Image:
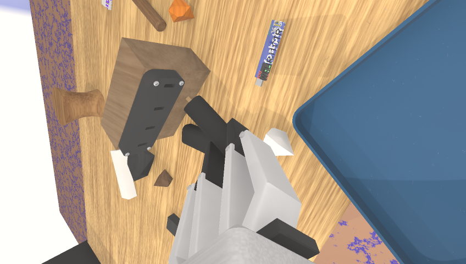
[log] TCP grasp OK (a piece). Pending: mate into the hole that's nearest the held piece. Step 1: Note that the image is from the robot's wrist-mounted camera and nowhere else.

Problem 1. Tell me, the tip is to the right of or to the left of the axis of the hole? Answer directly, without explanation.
right
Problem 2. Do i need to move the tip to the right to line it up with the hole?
no
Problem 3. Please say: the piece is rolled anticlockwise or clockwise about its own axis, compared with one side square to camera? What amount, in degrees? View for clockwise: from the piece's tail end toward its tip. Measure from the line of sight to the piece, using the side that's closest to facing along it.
Can't tell exactly from this view: somewhere between 1 deg anticlockwise and 31 deg anticlockwise. I'd look again from closer, or from another side.
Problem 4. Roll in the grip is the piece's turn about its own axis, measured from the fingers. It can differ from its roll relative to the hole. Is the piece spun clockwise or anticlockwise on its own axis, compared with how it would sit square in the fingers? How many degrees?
Can't tell exactly from this view: probably between 43 deg clockwise and 12 deg clockwise. A closer look or another angle would help.
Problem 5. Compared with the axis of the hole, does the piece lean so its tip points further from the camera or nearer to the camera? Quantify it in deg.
8 deg nearer
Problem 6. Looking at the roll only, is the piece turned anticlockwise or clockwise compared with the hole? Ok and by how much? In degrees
Unclear from this view: probably between 44 deg clockwise and 13 deg clockwise. I'd look again from closer, or from another side.
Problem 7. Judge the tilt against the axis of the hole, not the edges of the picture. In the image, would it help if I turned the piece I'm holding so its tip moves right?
Yes
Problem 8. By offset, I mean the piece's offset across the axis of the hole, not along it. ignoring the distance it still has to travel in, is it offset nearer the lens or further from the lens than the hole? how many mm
further from the lens, 8.3 mm
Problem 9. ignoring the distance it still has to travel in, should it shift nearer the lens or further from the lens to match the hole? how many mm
nearer the lens, 8.3 mm
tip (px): (188, 98)
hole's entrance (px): (169, 85)
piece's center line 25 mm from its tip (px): (205, 117)
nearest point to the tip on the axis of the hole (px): (180, 99)
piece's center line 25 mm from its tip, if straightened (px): (203, 117)
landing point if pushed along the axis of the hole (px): (178, 85)
